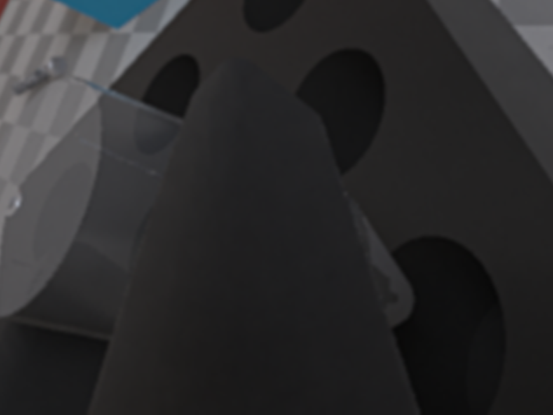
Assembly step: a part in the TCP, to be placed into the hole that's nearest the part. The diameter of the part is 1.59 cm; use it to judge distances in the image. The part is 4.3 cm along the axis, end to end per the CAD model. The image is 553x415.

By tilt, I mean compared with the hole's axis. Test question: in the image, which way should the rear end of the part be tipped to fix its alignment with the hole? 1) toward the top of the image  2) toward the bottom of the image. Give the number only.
1

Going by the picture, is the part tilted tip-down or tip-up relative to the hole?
tip-up

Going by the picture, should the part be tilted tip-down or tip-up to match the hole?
tip-down

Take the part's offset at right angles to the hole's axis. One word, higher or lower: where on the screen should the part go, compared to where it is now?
lower

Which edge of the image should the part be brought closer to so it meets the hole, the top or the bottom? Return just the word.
bottom

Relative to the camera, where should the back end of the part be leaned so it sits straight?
Away from the camera

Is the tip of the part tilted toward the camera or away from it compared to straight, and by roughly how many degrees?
Away from the camera, 5°

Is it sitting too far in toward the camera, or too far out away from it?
Too far out away from it
